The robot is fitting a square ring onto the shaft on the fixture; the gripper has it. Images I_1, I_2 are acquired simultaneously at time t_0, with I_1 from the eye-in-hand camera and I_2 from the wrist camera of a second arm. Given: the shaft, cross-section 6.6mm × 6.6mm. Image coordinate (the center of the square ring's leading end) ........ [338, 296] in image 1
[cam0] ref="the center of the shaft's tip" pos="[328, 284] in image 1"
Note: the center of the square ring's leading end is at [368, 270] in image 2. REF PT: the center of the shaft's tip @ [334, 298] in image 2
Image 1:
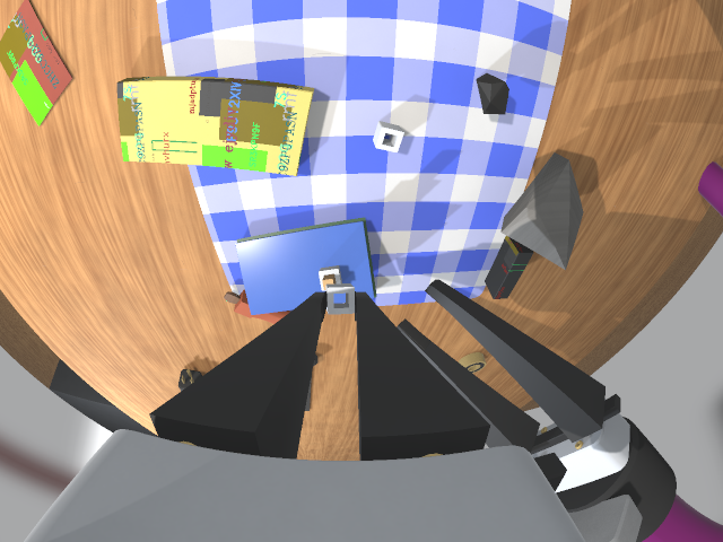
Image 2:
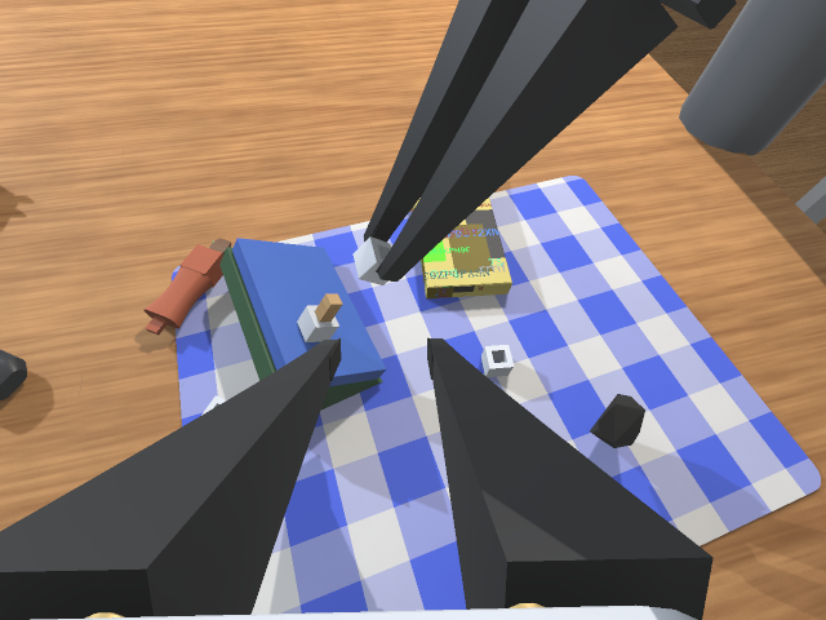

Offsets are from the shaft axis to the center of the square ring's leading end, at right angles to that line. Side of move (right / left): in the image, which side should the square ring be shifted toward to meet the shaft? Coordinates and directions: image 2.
Left

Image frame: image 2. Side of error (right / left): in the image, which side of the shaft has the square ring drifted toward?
Right

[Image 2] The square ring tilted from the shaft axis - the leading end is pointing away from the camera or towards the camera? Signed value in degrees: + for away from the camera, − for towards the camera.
4

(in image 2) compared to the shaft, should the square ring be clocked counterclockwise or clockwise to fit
counterclockwise

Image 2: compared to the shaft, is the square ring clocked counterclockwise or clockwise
clockwise

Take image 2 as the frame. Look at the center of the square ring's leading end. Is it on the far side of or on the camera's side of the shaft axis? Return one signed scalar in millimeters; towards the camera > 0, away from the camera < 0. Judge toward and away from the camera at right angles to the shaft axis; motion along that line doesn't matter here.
6

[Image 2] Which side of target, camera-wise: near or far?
Near.

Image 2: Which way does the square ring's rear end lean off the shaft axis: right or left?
right

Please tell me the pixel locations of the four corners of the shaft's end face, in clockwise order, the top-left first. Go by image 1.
[322, 280], [332, 278], [334, 288], [324, 290]

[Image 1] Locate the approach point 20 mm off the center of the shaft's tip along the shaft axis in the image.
[325, 293]

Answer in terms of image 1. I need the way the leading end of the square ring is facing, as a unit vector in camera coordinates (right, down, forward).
[-0.18, -0.10, 0.98]

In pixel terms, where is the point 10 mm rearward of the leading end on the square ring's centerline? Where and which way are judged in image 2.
[382, 256]

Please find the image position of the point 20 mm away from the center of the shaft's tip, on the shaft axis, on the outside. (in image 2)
[353, 269]

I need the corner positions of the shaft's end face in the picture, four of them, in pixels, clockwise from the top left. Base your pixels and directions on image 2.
[325, 293], [337, 293], [342, 304], [331, 304]

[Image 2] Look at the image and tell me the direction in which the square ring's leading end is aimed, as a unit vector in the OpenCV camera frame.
[-0.66, 0.50, 0.56]

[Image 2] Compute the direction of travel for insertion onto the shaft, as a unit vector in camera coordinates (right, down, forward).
[-0.54, 0.64, 0.55]

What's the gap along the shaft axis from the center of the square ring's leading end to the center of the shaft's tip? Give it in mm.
28 mm

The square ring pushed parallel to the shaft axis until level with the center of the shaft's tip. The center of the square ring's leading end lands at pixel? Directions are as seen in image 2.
[339, 311]

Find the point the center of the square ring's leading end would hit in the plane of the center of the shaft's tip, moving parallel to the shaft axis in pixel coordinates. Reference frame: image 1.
[340, 283]
